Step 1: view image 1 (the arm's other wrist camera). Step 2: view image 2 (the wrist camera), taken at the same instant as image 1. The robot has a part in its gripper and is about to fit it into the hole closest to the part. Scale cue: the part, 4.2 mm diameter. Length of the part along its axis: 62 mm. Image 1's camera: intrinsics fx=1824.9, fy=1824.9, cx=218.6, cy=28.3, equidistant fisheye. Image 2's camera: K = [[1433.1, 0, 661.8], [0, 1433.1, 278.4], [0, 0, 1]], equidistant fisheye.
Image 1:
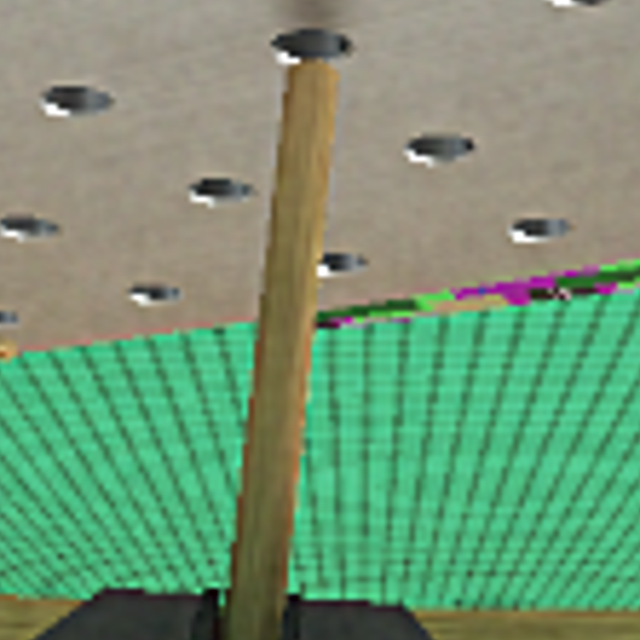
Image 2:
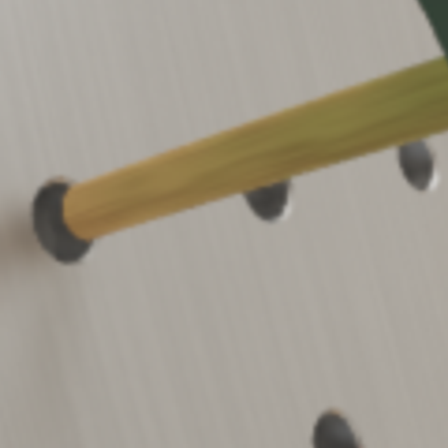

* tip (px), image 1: (312, 72)
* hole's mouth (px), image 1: (312, 48)
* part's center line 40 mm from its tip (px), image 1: (259, 566)
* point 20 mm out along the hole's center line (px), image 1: (306, 285)
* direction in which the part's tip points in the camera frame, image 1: [0.12, -0.86, 0.49]
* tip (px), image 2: (84, 211)
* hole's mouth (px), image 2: (67, 220)
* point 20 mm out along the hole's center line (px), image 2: (257, 149)
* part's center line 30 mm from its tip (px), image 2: (379, 114)
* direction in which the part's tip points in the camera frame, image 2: [-0.84, 0.16, 0.51]
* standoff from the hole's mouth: 2.2 mm
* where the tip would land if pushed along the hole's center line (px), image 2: (66, 218)
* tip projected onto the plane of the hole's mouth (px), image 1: (313, 47)
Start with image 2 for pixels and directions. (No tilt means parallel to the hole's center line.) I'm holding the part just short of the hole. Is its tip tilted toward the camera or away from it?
Away from the camera.
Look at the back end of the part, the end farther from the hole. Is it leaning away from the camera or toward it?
Toward it
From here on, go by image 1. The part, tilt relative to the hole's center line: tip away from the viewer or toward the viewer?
away
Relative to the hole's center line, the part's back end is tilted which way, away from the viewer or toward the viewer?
toward
